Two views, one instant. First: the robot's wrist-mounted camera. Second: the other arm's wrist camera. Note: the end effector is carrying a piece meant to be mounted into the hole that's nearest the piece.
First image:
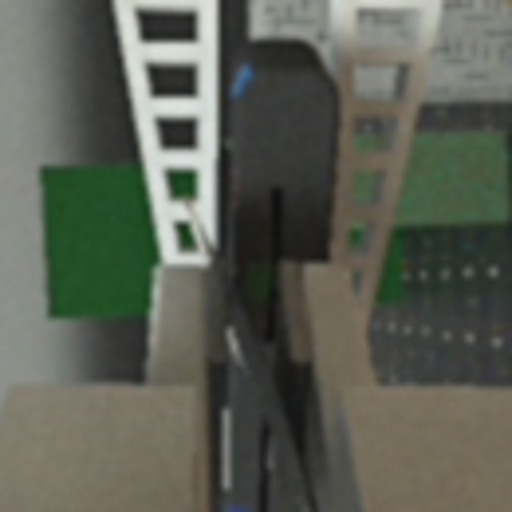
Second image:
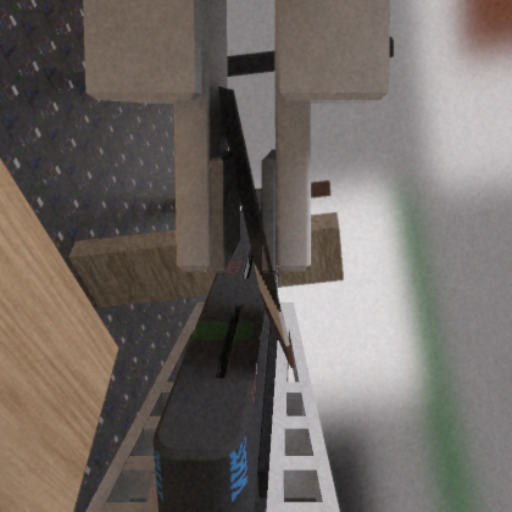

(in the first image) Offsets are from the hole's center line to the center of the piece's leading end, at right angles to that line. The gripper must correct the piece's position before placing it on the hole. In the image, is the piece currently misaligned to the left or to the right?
To the left
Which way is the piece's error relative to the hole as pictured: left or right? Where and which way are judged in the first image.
Left
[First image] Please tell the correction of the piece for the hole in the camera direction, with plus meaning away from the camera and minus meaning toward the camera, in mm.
+1.1 mm
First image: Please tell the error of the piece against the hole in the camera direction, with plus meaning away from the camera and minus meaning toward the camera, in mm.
-1.1 mm
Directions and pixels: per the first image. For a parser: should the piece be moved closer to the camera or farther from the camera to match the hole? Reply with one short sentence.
It should be moved farther from the camera.
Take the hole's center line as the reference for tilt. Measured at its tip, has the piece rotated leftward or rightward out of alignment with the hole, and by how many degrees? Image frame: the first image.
Leftward, 10°
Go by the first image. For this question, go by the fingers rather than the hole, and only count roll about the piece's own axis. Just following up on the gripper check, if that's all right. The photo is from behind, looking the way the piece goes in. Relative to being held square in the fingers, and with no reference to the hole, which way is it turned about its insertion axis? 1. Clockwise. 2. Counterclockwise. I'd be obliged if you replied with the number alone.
2
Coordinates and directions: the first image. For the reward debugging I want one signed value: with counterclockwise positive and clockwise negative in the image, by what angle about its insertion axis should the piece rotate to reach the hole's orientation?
-17°
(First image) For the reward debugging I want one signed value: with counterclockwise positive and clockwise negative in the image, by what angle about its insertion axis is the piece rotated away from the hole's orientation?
17°
